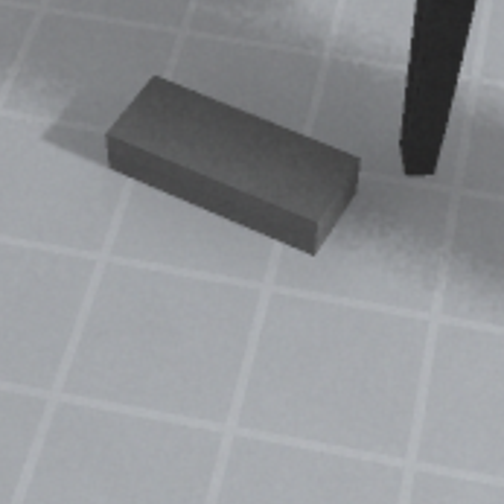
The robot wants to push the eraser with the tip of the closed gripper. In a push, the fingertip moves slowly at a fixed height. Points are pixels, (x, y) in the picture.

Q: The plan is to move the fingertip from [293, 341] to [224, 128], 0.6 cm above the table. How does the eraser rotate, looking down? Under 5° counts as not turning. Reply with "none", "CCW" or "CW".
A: CCW
